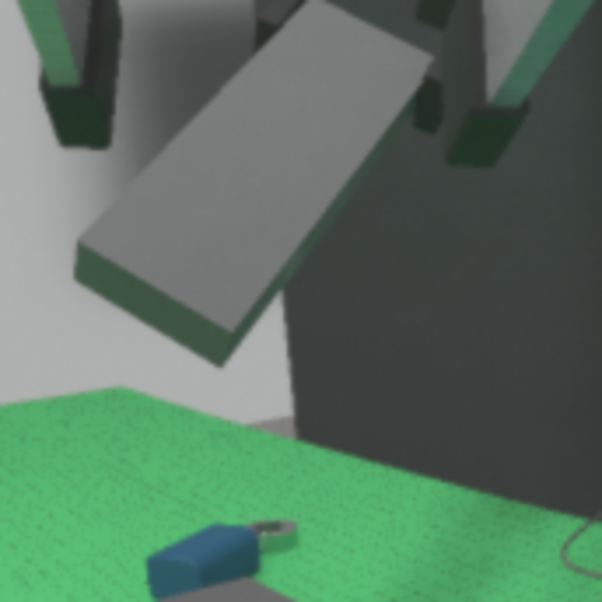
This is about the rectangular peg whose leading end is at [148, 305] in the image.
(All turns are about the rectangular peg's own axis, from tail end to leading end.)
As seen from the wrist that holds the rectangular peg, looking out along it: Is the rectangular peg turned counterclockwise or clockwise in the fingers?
Counterclockwise
